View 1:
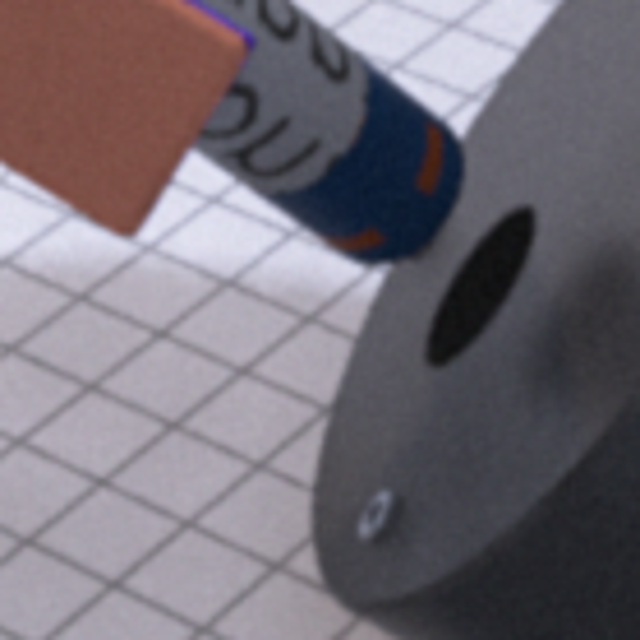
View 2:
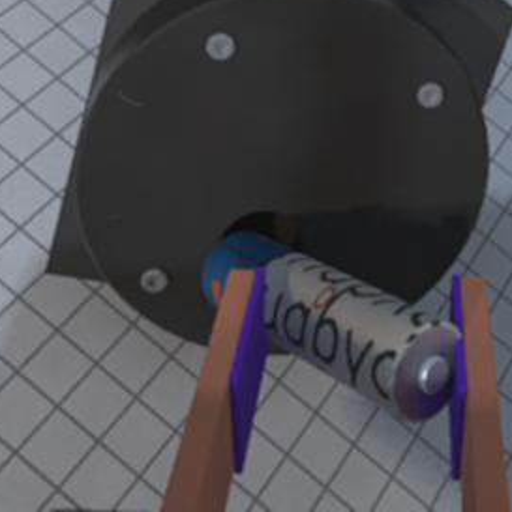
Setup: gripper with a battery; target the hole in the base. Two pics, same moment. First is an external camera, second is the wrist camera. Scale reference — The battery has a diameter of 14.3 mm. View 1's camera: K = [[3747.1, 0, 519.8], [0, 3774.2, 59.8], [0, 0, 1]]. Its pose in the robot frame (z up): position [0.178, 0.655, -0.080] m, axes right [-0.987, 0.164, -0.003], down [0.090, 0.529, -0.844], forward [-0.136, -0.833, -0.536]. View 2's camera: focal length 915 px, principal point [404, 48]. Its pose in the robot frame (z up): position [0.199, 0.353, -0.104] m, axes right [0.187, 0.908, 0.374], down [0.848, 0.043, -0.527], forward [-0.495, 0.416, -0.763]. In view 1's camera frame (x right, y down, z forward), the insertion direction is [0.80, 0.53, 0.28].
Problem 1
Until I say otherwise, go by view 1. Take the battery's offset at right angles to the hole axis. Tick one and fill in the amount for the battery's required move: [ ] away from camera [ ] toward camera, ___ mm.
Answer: Toward camera, 4.3 mm
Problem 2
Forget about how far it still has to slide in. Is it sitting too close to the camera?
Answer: No
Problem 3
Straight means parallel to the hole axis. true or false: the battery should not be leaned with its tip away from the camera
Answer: true
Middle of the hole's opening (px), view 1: [480, 286]
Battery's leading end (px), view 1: [396, 190]
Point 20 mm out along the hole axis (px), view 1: [286, 160]
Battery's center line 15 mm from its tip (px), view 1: [295, 115]
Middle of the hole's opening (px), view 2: [262, 247]
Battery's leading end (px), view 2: [237, 270]
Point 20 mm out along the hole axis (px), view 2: [270, 311]
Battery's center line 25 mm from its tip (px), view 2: [321, 315]
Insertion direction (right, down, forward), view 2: [-0.21, -0.34, 0.92]
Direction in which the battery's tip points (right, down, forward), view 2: [-0.66, -0.10, 0.74]
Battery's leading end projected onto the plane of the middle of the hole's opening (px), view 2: [235, 242]
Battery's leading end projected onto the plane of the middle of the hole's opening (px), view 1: [486, 248]
